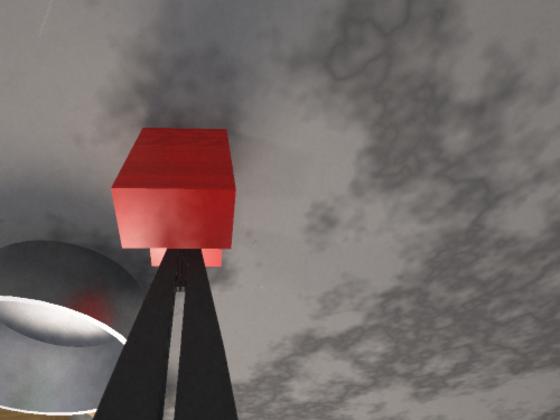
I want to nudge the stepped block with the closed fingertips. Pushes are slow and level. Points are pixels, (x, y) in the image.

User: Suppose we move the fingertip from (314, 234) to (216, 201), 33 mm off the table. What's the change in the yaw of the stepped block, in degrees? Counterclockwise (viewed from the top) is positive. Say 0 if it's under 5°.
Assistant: 16

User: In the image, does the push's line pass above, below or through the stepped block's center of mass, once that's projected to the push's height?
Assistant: Above it

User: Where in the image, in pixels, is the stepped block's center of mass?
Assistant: (183, 197)
